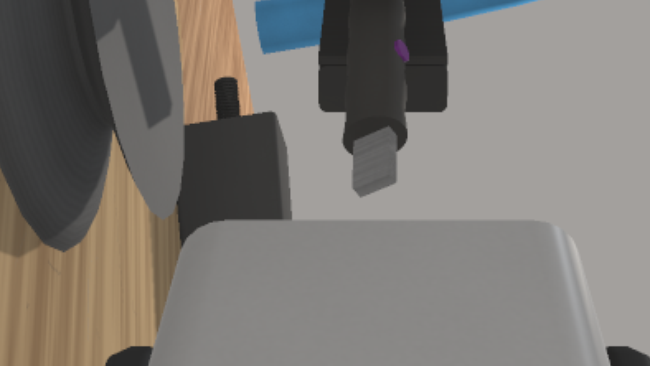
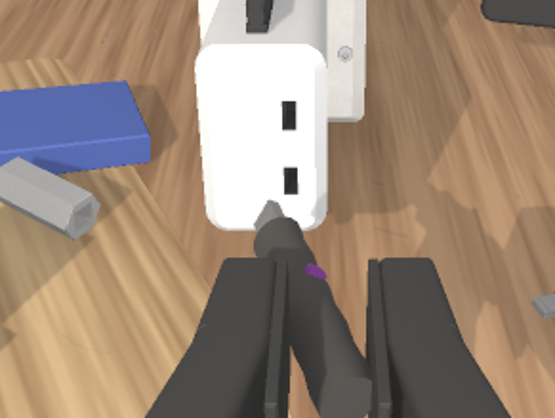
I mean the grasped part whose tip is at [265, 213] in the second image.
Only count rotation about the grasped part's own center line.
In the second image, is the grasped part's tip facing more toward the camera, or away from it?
Away

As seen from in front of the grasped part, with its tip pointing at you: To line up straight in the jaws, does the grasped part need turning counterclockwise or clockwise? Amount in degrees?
Clockwise, 31°

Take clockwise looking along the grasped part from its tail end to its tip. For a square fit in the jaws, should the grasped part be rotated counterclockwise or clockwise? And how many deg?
Counterclockwise, 31°

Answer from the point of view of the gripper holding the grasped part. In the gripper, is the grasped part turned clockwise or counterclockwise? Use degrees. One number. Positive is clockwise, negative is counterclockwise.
+31
